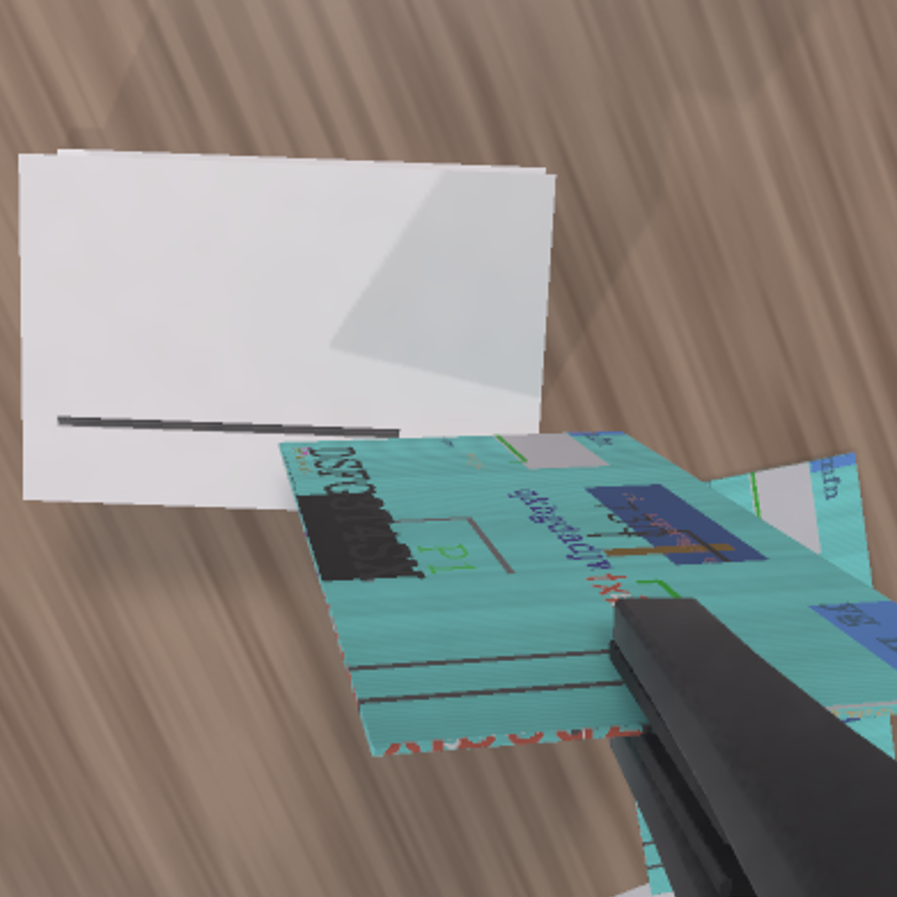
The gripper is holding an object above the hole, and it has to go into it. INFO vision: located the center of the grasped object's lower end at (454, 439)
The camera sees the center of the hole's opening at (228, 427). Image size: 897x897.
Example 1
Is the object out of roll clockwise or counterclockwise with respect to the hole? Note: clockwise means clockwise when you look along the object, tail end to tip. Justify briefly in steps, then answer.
Across its tip, its midline runs from (288, 444) to (612, 433)
Matched to the hole, that would run from (288, 438) to (611, 439)
So it's rolled about 2° counterclockwise
Answer: Counterclockwise

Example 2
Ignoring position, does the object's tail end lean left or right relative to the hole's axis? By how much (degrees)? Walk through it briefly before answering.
Tip at (454, 439)
50 mm back along its center line: (563, 554)
If it were straight, that would be at (494, 515)
The difference has a component of 71.6 px right
At about 9.27 px/mm, that's 71.6 / 9.27 = 7.7 mm
Its tail end leans asin(7.7 / 50) = 9° that way, so its tip points left
Answer: 9 deg right

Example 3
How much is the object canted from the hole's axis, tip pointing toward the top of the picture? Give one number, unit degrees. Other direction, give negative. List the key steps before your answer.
Tip at (454, 439)
50 mm back along its center line: (563, 554)
If it were straight, that would be at (494, 515)
The difference has a component of 41.2 px toward the bottom of the picture
At about 9.01 px/mm, that's 41.2 / 9.01 = 4.6 mm
Its tail end leans asin(4.6 / 50) = 5° that way, so its tip points toward the top of the picture
Answer: 5

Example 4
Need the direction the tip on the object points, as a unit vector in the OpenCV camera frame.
[-0.15, -0.25, 0.96]

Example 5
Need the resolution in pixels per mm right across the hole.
6.3

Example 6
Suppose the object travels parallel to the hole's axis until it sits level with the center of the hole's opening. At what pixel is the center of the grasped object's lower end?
(450, 433)

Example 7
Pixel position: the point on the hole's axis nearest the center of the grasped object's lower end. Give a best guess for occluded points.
(223, 433)

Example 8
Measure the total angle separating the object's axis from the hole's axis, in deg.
10
